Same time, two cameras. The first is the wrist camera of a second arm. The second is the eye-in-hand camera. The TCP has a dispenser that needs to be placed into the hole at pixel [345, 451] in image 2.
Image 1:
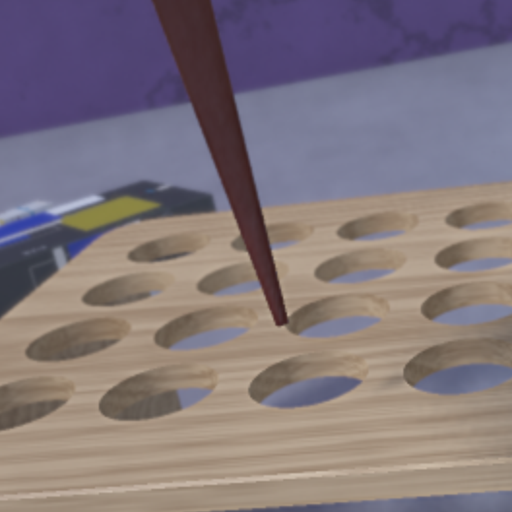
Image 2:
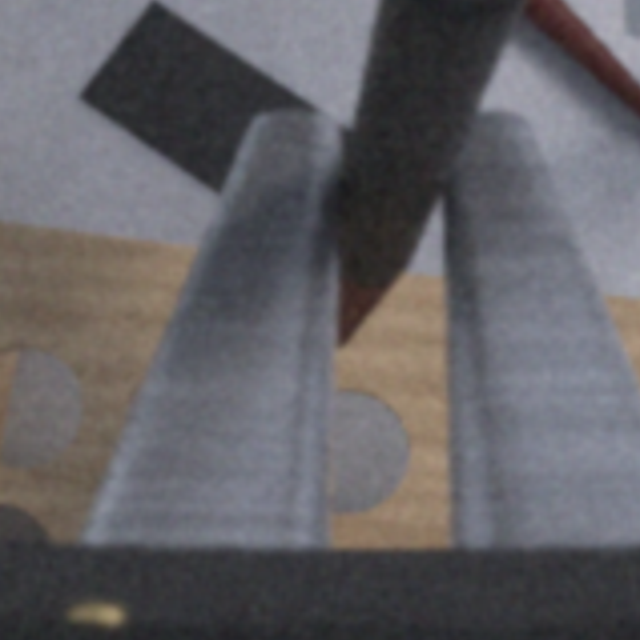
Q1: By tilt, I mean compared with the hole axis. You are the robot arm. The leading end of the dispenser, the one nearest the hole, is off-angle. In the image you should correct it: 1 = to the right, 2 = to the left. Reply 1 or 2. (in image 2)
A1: 1
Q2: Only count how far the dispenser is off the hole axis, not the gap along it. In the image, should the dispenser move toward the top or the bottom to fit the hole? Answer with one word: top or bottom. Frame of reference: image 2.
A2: bottom
